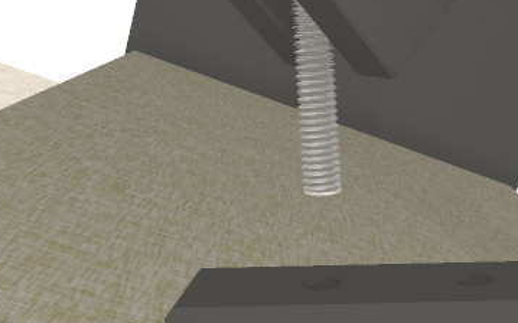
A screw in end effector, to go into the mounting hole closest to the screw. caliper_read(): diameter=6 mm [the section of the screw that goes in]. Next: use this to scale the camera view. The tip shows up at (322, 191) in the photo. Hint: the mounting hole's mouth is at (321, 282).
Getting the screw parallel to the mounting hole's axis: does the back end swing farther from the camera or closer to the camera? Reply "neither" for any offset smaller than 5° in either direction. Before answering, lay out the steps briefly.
If it were straight, the screw would be seen about 76° from end-on
It's seen about 77° from end-on
Its back end leans 77 - 76 = 1° farther from the camera, so its tip points closer to the camera
So: neither

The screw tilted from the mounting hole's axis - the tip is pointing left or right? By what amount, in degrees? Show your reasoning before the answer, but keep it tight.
Tip at (322, 191)
20 mm back along its center line: (314, 53)
If it were straight, that would be at (313, 53)
The difference has a component of 1.1 px right
At about 7.03 px/mm, that's 1.1 / 7.03 = 0.2 mm
Its back end leans asin(0.2 / 20) = 1° that way, so its tip points left
So: 1° left
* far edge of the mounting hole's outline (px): (321, 276)
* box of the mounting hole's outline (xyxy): [301, 276, 341, 290]
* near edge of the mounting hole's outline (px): (322, 290)
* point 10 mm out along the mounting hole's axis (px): (317, 223)

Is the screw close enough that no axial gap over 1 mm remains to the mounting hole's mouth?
no
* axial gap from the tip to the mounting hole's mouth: 15.0 mm
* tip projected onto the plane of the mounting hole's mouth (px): (329, 282)
